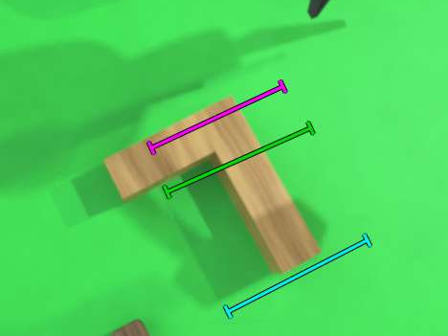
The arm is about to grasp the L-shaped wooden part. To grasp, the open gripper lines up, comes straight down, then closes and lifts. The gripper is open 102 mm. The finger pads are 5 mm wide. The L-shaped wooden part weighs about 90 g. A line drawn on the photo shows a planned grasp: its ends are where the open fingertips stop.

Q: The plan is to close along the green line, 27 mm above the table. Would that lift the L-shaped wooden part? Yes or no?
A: Yes
